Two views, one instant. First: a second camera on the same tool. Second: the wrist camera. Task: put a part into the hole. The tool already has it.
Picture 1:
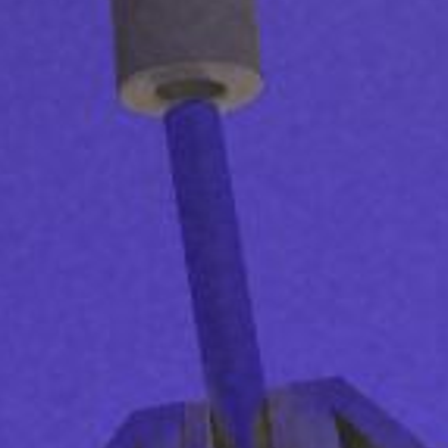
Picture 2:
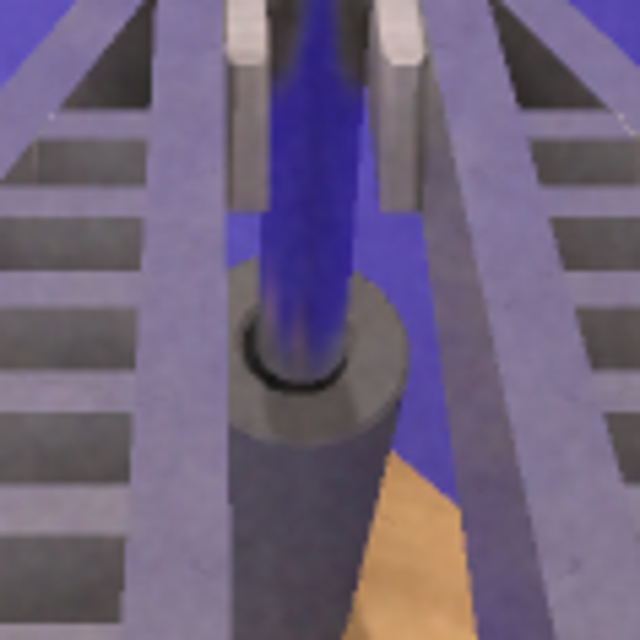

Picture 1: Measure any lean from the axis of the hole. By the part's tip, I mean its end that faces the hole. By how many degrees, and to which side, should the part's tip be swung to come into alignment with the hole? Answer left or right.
5 degrees, right
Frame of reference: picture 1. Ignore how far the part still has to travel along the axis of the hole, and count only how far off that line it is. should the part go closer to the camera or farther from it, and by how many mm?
farther from the camera, 2 mm
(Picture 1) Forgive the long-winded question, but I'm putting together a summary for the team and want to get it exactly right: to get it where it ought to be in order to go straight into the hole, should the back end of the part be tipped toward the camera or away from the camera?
Away
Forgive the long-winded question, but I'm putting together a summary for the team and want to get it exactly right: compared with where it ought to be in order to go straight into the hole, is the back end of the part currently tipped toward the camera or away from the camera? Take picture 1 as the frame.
Toward
